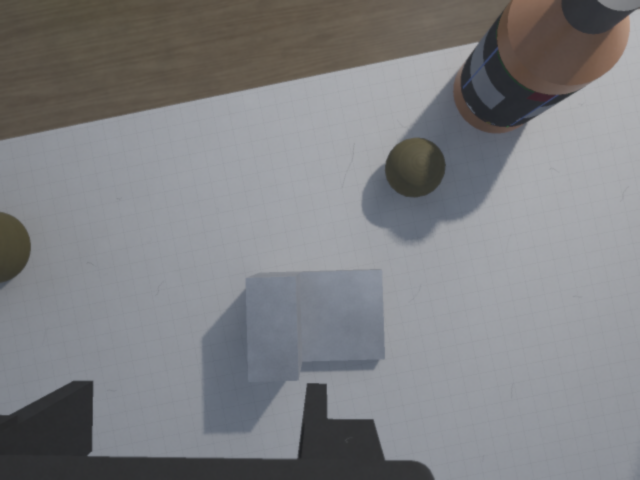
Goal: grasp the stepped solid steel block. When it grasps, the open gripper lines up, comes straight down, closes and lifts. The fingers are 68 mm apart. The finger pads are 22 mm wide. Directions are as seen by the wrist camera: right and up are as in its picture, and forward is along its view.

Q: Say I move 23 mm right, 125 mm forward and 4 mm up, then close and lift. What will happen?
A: It's held firmly, and lifts cleanly.
